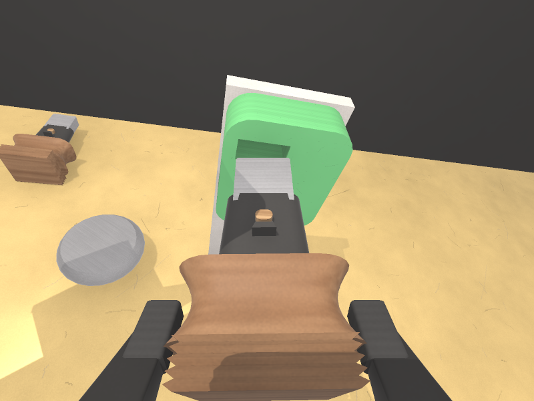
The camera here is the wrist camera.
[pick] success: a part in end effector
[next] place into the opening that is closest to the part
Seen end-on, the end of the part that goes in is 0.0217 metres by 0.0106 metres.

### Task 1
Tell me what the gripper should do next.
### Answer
Turn the part 12° clockwise, as seen from its tail end. Then guide it straight in.

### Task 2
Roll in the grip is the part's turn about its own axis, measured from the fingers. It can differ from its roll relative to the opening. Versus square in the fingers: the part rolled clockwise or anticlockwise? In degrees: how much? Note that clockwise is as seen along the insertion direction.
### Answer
0°

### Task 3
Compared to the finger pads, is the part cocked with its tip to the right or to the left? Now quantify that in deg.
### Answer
1° left

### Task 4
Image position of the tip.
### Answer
(263,166)

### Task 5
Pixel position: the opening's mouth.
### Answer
(262,153)

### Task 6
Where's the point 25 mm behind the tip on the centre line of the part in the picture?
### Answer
(263,215)

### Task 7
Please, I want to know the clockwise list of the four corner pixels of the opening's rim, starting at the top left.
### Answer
(238,138), (290,146), (283,165), (234,159)

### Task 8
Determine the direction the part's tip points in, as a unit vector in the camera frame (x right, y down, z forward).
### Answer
[-0.01, -0.77, 0.64]

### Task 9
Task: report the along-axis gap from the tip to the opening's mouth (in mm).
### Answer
8.2

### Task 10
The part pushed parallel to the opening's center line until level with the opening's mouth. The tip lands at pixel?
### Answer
(262,153)

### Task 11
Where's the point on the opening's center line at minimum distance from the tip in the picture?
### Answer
(262,166)

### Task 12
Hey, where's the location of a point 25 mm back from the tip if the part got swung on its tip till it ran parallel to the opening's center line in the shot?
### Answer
(265,214)
